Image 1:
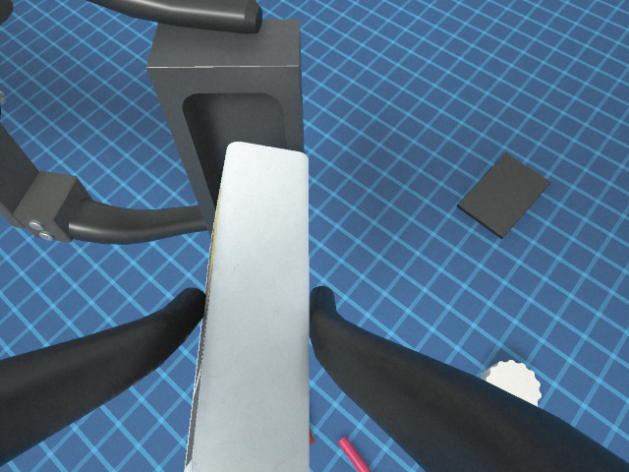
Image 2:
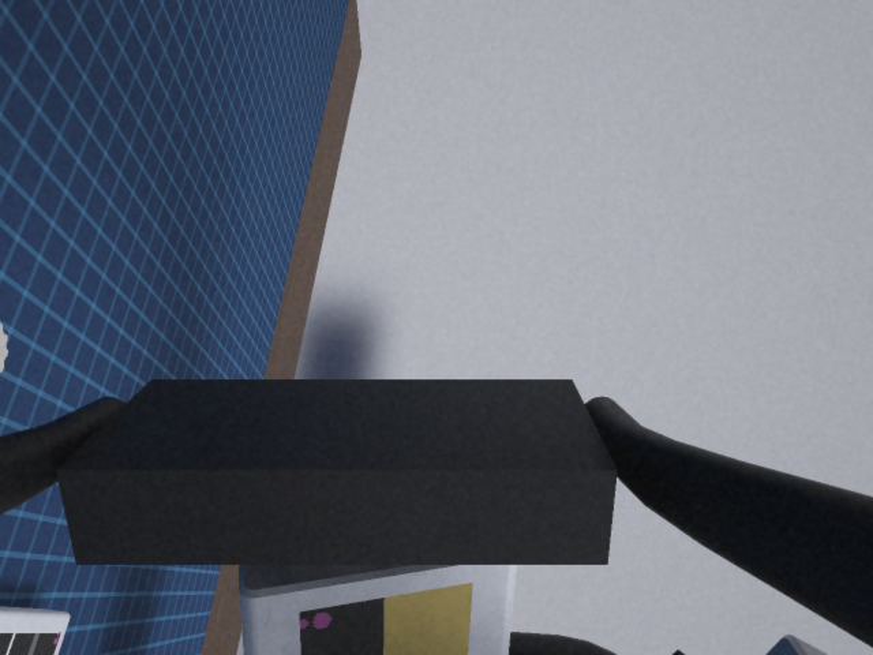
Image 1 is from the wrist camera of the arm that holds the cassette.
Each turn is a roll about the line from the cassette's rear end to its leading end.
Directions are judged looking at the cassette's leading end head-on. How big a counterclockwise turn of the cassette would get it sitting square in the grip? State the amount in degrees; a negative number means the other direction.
-16
